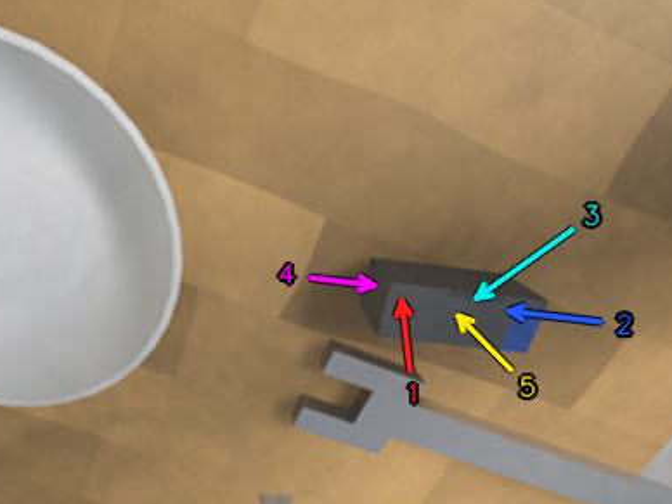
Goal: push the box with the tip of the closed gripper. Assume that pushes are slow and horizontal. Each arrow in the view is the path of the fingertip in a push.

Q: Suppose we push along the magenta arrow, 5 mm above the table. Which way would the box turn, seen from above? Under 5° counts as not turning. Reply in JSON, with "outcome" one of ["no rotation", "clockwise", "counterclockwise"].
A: {"outcome": "no rotation"}
